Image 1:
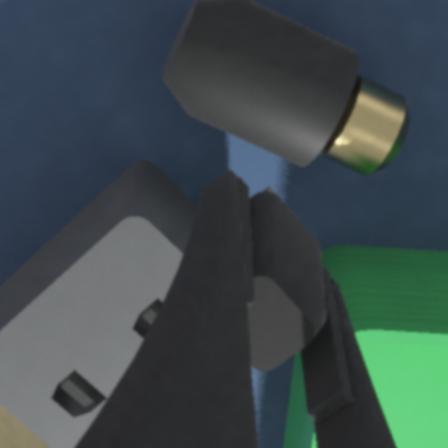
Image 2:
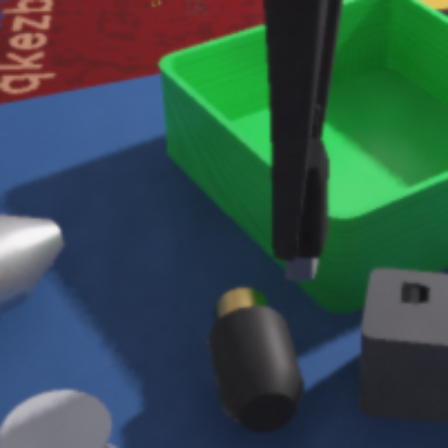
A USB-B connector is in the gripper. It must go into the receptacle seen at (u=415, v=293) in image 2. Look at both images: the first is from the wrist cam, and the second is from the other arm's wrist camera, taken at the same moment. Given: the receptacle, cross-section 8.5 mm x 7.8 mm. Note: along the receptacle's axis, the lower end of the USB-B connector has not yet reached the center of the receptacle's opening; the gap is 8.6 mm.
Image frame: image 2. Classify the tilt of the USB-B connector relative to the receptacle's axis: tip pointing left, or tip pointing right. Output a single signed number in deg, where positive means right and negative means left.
-1
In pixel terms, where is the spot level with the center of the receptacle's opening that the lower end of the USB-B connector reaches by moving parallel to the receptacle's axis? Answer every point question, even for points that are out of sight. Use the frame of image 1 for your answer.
(264, 197)
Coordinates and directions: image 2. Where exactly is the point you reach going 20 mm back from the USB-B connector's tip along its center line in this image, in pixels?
(301, 217)
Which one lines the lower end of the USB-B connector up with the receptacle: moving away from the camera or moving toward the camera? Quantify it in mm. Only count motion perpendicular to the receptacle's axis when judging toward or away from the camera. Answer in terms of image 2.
away, 2 mm
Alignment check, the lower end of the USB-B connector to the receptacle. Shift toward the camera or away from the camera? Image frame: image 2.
away
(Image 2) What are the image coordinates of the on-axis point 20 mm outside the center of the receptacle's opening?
(419, 236)
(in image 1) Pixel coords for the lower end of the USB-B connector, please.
(267, 216)
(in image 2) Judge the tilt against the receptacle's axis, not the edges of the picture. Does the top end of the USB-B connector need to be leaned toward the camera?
No
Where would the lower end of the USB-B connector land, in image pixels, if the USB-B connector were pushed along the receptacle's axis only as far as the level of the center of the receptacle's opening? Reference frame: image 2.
(302, 295)
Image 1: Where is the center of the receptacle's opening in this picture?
(158, 326)
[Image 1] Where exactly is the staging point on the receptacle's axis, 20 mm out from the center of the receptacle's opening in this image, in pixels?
(154, 383)
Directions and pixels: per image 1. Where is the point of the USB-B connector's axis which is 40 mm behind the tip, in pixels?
(263, 318)
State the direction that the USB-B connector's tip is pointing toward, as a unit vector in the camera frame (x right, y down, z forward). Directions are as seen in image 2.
[-0.03, 0.76, 0.65]
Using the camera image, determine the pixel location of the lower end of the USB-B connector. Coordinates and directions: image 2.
(301, 271)
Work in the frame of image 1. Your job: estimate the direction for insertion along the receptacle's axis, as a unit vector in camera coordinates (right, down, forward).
[0.00, -0.43, 0.90]
